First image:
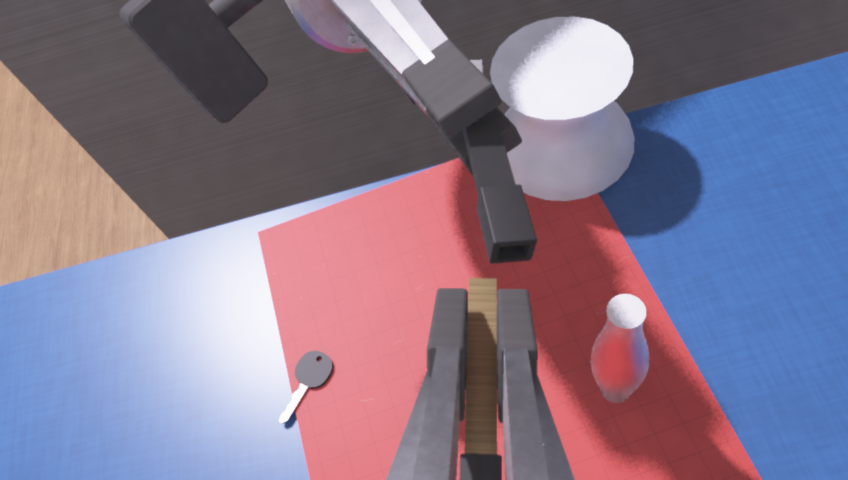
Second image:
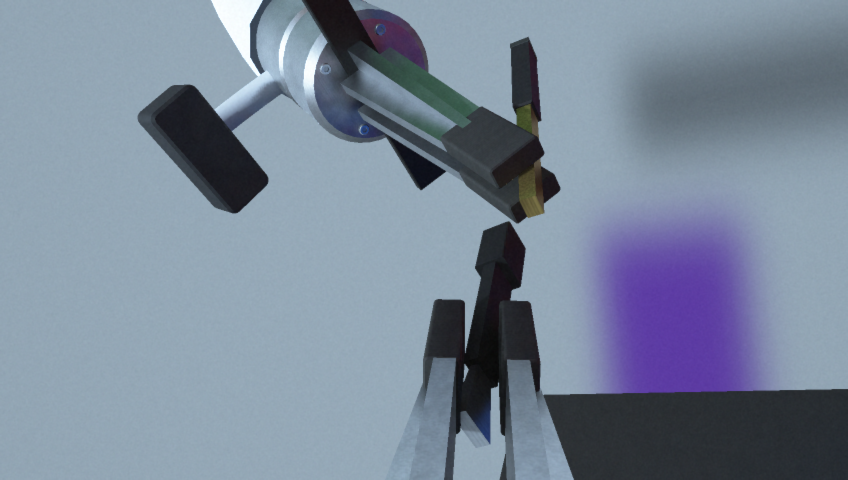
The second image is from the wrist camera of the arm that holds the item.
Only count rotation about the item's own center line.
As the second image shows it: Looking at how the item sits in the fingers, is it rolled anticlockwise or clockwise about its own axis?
anticlockwise
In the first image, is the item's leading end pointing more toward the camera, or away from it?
toward
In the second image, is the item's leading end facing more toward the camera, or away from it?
away
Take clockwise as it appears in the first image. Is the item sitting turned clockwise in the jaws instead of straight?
yes
